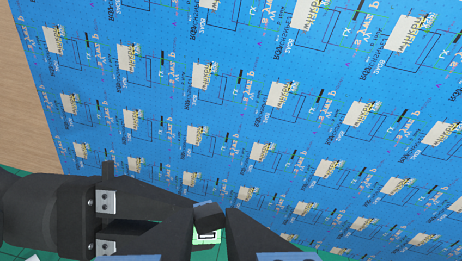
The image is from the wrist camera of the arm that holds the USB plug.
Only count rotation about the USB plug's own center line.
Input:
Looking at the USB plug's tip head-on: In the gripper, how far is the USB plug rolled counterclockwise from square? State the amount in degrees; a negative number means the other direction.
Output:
-12
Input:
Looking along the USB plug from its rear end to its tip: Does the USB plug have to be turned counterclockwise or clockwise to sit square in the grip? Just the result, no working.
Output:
Clockwise
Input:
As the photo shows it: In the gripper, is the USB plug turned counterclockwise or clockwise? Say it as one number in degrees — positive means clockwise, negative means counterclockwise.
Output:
-12
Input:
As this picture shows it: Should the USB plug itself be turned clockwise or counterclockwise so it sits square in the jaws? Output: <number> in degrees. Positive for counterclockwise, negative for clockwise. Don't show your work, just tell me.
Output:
-12
